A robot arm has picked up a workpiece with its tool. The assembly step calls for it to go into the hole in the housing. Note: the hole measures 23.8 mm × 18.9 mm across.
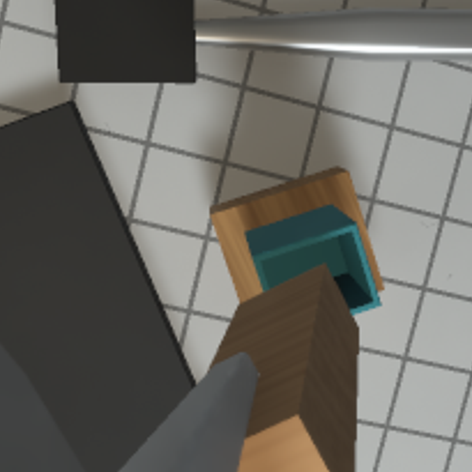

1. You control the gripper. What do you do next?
Tilt the workpiece's tail end 10 deg right and 5 deg up in the image, pivoting on its tip. Roll it 10 deg clockwise, as seen from its tail end. Shift the workpiece 6 mm right and 6 mm up in the image. Then slide it straight in.
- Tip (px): [299, 316]
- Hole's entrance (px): [317, 281]
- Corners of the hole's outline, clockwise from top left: [260, 260], [352, 230], [374, 302], [283, 332]
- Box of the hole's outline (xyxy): [260, 230, 374, 332]
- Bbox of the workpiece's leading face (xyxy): [238, 262, 359, 368]
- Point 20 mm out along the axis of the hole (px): [328, 297]
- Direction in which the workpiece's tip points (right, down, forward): [-0.01, -0.23, 0.97]
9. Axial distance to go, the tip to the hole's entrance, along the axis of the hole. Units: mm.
Can't tell exactly from nearly end-on: probably 4 to 28 mm. A look from the side would help.
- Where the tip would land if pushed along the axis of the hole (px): [295, 307]
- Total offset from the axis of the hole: 8 mm
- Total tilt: 11 deg
